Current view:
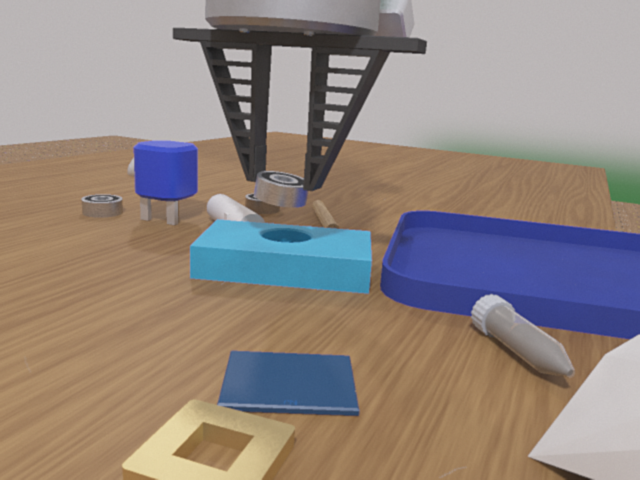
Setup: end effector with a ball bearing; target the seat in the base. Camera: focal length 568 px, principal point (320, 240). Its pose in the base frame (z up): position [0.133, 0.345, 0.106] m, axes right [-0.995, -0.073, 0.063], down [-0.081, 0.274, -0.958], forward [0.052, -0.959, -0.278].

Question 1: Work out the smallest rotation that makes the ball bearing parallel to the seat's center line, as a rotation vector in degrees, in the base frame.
[3, 8, 0]
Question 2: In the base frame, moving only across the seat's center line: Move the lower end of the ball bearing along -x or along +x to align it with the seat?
-x
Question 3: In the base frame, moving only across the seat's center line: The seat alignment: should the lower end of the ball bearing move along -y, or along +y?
-y
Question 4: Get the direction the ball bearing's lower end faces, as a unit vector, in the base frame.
[0.14, -0.05, -0.99]
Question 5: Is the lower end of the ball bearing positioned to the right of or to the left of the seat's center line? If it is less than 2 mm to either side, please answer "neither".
left
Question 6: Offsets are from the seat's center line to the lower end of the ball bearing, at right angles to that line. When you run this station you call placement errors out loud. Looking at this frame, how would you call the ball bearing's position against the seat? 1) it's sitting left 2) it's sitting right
1
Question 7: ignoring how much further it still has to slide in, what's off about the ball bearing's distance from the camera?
it's too close
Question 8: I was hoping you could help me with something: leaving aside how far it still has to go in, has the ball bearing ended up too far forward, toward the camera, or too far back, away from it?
forward
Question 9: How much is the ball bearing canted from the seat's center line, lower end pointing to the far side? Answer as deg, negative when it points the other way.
4
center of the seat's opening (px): (286, 235)
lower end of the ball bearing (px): (280, 198)
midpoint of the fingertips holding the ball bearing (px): (283, 184)
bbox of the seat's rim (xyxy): [261, 228, 311, 242]
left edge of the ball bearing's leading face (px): (253, 193)
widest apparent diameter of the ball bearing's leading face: 53 px
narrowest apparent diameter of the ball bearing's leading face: 15 px
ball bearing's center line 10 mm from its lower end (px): (283, 180)
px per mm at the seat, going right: 1.8
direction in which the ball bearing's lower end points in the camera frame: [-0.20, 0.92, 0.33]
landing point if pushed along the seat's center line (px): (278, 243)
